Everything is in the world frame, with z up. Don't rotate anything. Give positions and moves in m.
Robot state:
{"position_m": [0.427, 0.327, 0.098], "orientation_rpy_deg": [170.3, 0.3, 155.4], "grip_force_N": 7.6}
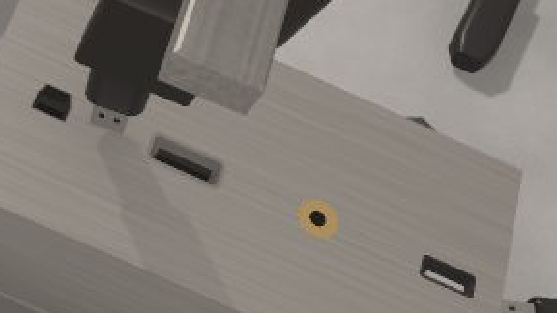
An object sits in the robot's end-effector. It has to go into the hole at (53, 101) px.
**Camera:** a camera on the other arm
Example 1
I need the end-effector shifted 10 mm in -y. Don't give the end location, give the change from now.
[0.000, -0.010, 0.000]
